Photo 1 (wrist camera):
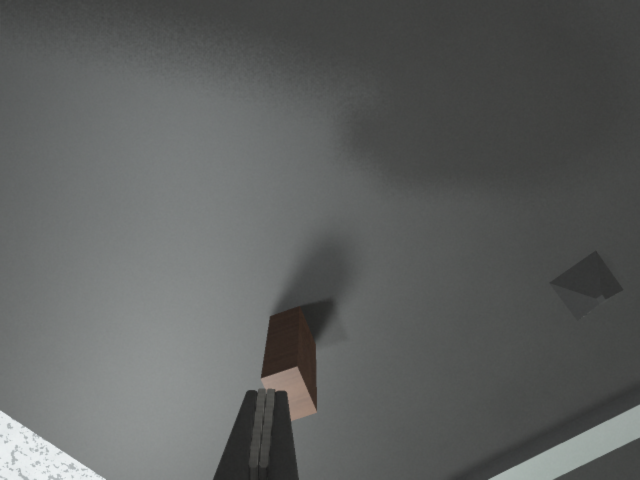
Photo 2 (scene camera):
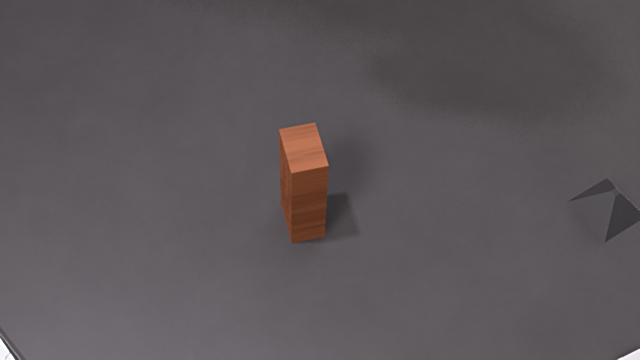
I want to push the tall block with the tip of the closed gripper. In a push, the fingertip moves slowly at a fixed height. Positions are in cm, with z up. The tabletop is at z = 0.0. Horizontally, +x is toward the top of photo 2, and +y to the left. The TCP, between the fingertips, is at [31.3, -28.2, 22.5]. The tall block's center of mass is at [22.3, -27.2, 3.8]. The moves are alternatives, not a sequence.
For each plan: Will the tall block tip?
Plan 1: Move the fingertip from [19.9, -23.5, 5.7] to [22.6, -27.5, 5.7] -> Yes.
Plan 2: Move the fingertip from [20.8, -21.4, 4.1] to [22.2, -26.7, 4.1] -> Yes.
